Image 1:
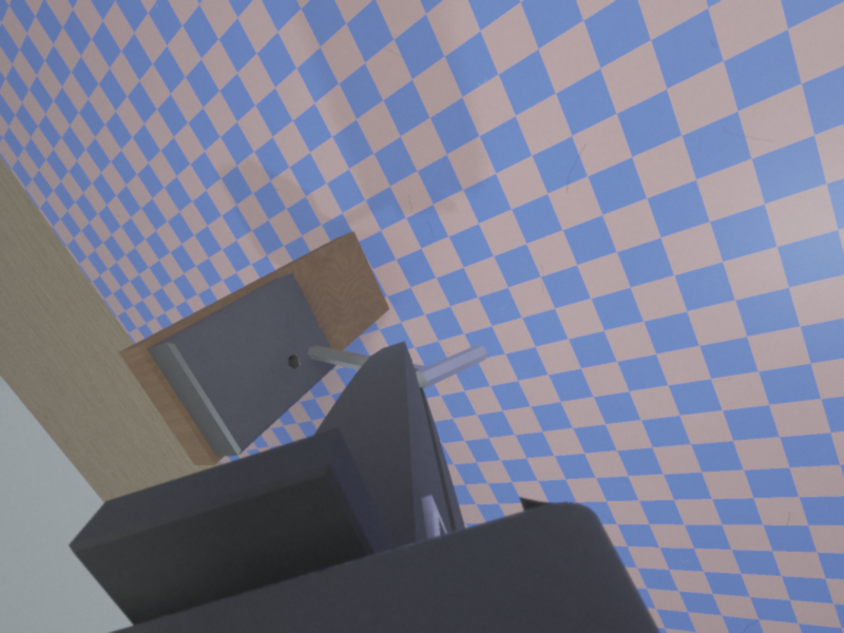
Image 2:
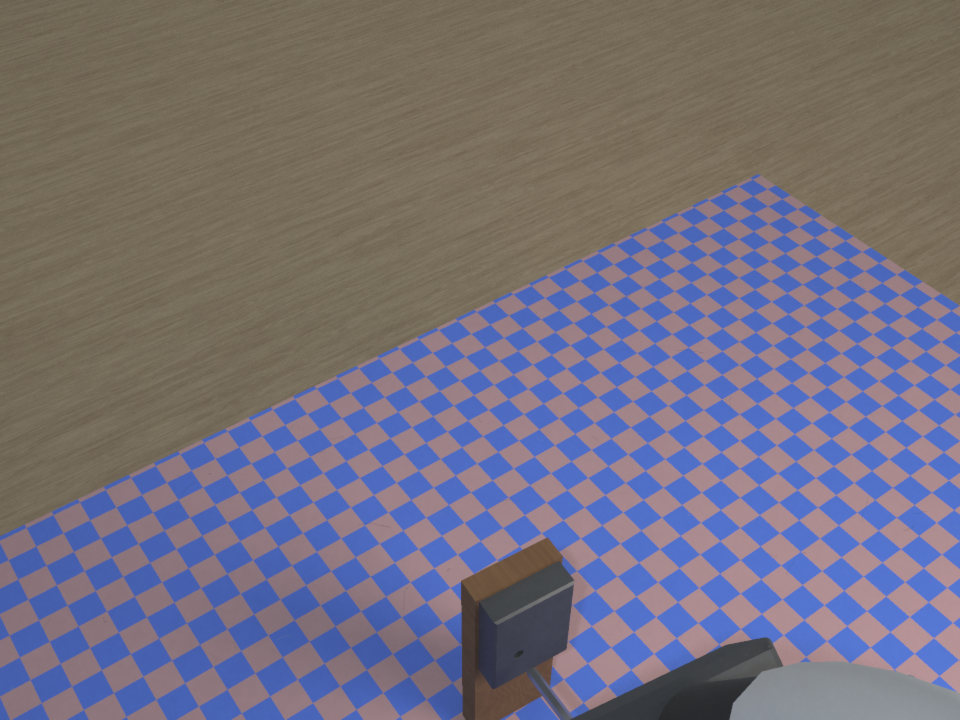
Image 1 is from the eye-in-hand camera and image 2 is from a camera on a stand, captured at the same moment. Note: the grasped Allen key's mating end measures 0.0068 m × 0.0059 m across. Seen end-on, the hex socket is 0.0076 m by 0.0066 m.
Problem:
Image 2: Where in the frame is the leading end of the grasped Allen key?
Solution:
(531, 671)
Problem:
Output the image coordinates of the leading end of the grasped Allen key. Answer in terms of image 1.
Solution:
(313, 352)
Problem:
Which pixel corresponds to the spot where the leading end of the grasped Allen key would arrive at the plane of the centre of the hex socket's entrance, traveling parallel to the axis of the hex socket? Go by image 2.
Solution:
(520, 656)
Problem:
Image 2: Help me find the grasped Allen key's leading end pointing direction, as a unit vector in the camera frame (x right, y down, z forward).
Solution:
[-0.42, -0.37, 0.83]
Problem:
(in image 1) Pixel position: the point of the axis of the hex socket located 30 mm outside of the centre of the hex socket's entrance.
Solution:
(337, 353)
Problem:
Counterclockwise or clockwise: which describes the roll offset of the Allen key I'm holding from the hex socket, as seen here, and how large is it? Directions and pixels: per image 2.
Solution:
Clockwise, 14°.
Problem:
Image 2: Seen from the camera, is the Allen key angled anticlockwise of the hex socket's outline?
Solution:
No
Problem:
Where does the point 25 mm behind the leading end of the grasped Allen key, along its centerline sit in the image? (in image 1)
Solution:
(340, 357)
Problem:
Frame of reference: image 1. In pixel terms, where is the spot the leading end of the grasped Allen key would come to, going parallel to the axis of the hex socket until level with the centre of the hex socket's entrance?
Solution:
(297, 355)
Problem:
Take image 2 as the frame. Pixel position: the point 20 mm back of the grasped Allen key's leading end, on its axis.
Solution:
(546, 691)
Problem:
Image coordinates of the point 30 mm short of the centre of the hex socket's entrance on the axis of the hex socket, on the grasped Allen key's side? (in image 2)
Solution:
(546, 693)
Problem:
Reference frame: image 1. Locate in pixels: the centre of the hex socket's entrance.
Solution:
(294, 361)
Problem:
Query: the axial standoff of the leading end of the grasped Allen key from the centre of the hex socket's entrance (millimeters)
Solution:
11.6
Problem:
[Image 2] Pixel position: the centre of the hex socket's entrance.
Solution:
(518, 654)
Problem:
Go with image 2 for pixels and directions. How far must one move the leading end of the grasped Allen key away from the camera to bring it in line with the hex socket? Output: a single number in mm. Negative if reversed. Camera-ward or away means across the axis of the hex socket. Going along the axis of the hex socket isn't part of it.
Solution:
-3.9
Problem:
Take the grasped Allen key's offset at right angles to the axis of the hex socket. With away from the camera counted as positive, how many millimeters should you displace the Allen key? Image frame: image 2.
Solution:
-3.9 mm
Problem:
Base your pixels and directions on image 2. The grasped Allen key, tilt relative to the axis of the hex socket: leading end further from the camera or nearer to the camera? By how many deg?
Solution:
20 deg further
